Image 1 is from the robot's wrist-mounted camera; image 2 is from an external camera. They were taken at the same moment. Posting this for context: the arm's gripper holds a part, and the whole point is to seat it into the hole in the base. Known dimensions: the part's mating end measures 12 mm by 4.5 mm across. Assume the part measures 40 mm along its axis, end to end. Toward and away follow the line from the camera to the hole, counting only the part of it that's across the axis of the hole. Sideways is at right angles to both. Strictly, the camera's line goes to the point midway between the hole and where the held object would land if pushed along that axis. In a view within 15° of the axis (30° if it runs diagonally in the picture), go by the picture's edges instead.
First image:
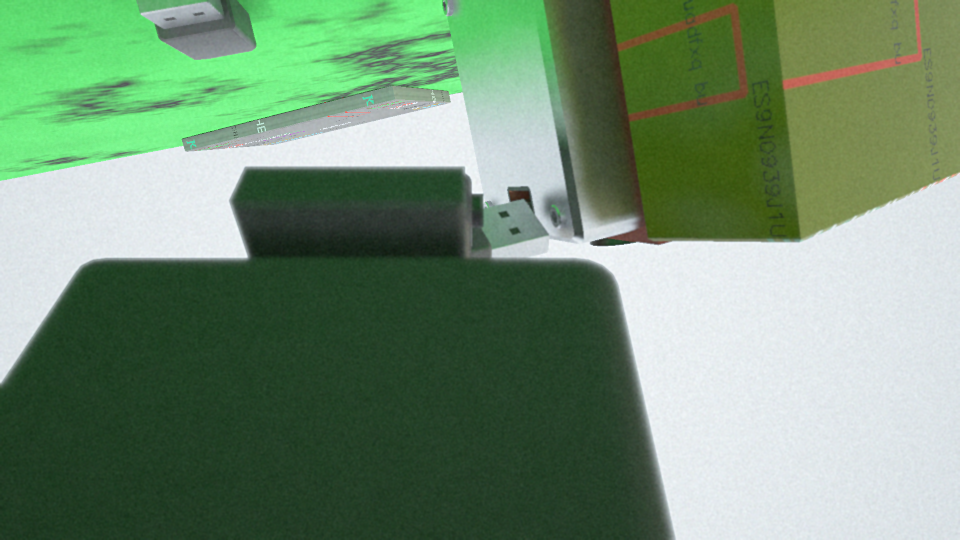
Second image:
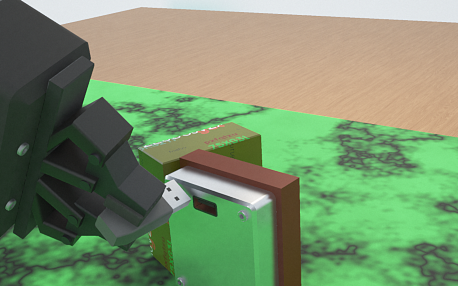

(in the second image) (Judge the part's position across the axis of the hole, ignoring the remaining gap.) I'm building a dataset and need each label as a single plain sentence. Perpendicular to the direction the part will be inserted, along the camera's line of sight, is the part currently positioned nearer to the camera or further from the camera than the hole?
It is positioned further from the camera.
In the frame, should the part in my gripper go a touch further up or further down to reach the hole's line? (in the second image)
down
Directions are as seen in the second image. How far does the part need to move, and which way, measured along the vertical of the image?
9.9 mm toward the bottom
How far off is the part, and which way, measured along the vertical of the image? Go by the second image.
9.9 mm toward the top
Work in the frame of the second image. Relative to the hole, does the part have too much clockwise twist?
Yes.
